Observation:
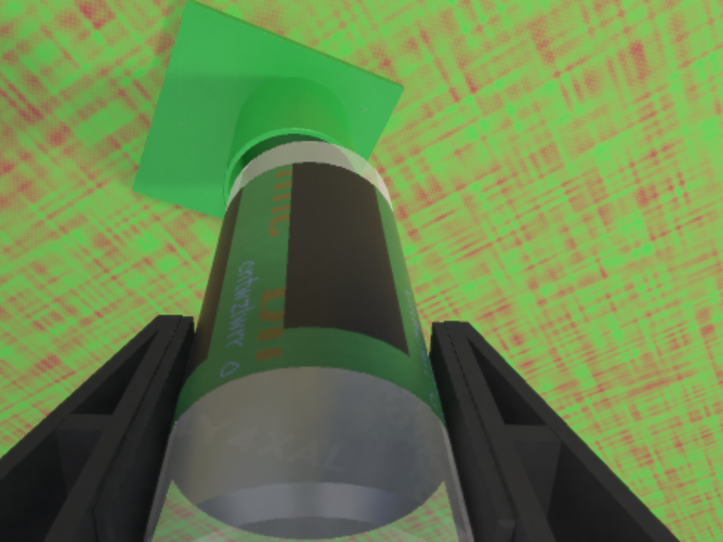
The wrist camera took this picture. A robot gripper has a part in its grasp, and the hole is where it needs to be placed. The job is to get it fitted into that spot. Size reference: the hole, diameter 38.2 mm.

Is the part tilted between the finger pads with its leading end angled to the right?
No

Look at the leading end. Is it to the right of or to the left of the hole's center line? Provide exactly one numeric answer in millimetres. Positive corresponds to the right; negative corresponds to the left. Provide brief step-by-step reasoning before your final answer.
Leading end at (309, 209), hole at (293, 193)
Gap along the axis ≈ 30.5 mm
Pushed straight in, it lands at (306, 152)
Its miss has a component of 13.6 px to the right
Scale that way ≈ 3.5 px/mm
Offset = 13.6 / 3.5 = 3.9 mm
Answer: 3.9

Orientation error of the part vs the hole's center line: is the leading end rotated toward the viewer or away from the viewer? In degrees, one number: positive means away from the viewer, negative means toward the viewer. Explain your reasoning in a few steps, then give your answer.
Leading end at (309, 209)
50 mm back along its center line: (309, 390)
If it were straight, that would be at (319, 387)
The difference has a component of 3.2 px away from the viewer
At about 4.59 px/mm, that's 3.2 / 4.59 = 0.7 mm
Its tail end leans asin(0.7 / 50) = 1° that way, so its leading end points toward the viewer
Answer: -1

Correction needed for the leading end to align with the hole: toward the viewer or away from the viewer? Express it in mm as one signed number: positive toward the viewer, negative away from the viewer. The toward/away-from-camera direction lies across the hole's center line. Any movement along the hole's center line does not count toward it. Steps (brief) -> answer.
Leading end at (309, 209), hole at (293, 193)
Gap along the axis ≈ 30.5 mm
Pushed straight in, it lands at (306, 152)
Its miss has a component of 41.2 px toward the viewer
Scale that way ≈ 3.09 px/mm
Offset = 41.2 / 3.09 = 13.3 mm
Answer: -13.3

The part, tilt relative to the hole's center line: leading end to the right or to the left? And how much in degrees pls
2 degrees right

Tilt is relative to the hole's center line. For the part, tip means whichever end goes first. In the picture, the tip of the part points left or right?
right

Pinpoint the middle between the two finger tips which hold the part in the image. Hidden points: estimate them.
(312, 359)

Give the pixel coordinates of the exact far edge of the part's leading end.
(310, 266)

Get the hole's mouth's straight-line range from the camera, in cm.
15.7 cm

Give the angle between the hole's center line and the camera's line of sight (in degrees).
30

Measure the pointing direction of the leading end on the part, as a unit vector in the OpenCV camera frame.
[-0.01, -0.50, 0.86]
